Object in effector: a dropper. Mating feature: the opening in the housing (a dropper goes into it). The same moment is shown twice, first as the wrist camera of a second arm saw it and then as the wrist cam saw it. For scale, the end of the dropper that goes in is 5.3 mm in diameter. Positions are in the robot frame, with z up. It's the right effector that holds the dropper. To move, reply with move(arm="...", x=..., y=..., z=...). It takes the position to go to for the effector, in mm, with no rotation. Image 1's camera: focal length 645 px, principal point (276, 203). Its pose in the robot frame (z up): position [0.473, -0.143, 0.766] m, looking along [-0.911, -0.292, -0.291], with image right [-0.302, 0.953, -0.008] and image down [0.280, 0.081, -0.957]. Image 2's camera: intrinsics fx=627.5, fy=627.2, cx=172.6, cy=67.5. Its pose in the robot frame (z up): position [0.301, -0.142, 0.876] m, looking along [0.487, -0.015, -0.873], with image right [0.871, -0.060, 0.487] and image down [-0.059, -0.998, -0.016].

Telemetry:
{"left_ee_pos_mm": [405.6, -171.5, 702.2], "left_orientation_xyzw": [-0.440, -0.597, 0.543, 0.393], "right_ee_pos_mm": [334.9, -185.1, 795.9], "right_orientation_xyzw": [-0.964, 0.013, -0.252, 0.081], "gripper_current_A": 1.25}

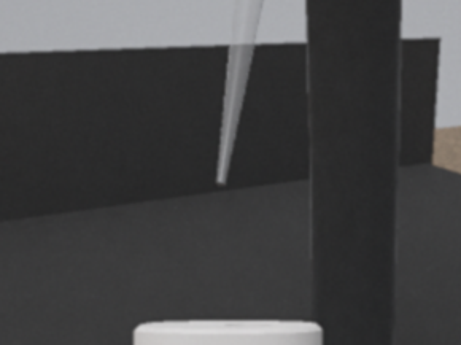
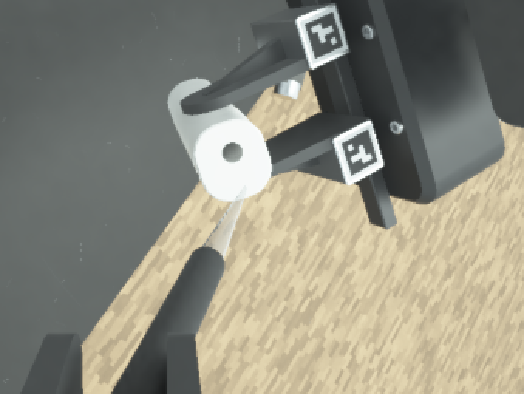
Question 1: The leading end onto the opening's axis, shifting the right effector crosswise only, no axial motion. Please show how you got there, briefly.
Now at [334.9, -185.1, 795.9]
Move by [0.2, 4.2, 0.6]
x: 334.9 + 0.2 = 335.1
y: -185.1 + 4.2 = -180.9
z: 795.9 + 0.6 = 796.5
=> move(arm="right", x=335.1, y=-180.9, z=796.5)
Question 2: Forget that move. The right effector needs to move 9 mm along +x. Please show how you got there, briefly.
Now at [334.9, -185.1, 795.9]
Move by [9.0, 0.0, 0.0]
x: 334.9 + 9.0 = 343.9
y: -185.1 + 0.0 = -185.1
z: 795.9 + 0.0 = 795.9
=> move(arm="right", x=343.9, y=-185.1, z=795.9)
